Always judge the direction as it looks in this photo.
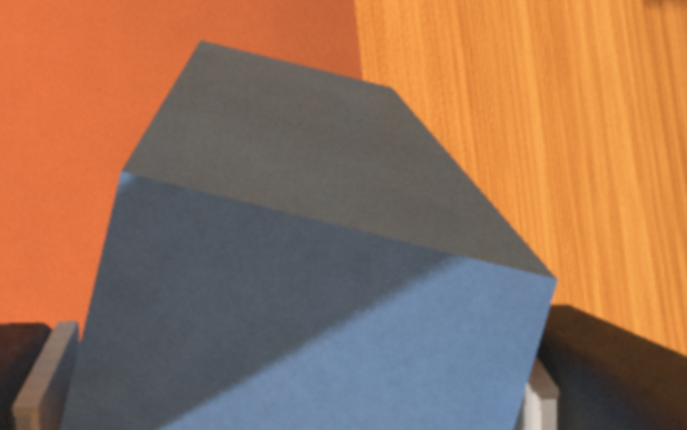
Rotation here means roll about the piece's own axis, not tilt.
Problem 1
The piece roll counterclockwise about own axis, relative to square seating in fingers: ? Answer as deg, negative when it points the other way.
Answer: -17
